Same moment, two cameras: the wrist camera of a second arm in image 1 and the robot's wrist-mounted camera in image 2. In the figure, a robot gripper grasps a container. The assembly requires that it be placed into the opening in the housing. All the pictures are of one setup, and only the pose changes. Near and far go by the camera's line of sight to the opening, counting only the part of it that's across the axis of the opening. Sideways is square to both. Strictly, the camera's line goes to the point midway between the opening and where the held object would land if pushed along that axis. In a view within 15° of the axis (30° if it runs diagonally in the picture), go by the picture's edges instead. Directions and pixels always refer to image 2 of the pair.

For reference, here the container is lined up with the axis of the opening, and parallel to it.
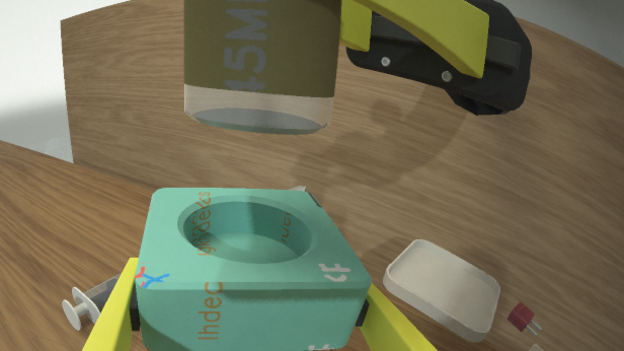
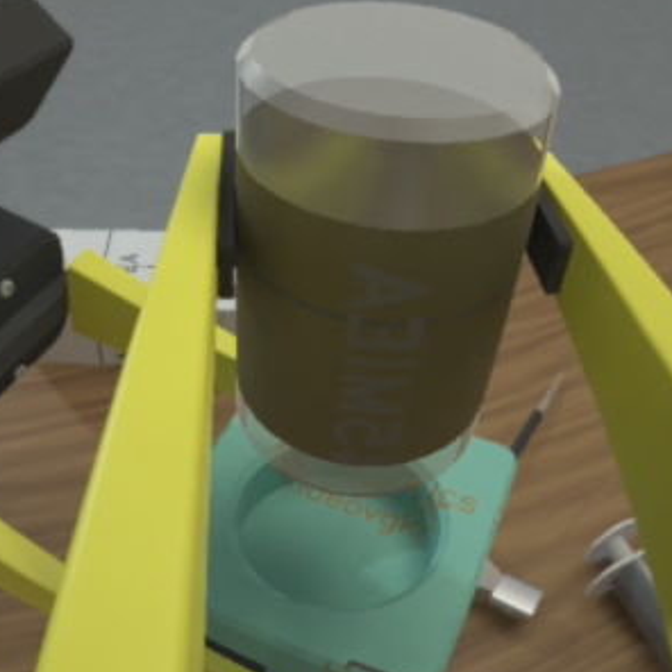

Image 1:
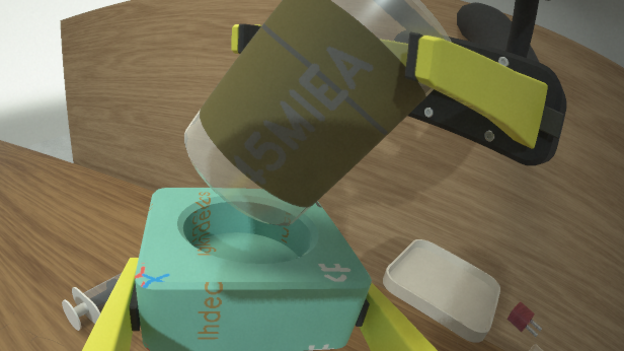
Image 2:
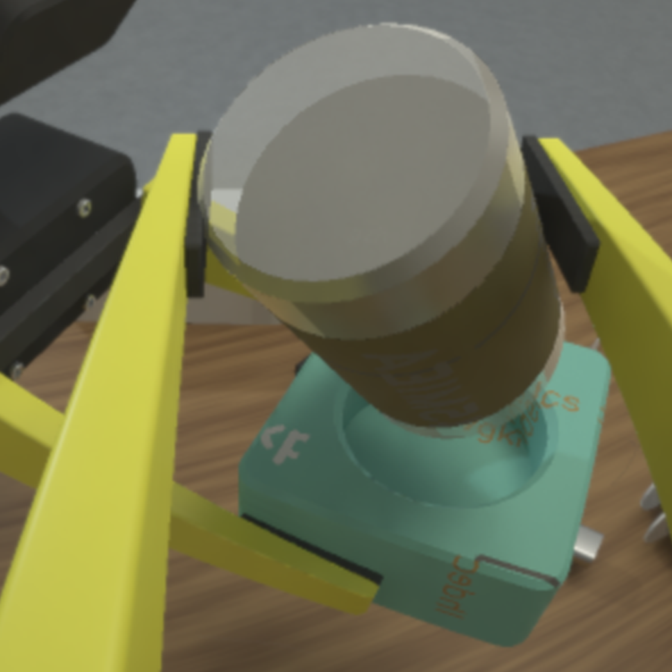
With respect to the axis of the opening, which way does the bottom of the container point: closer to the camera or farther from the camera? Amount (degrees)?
30.1° farther

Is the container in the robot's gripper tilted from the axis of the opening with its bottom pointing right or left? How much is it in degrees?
16.7° right

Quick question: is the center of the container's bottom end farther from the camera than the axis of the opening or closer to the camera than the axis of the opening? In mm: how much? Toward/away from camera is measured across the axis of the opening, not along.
4.4 mm farther
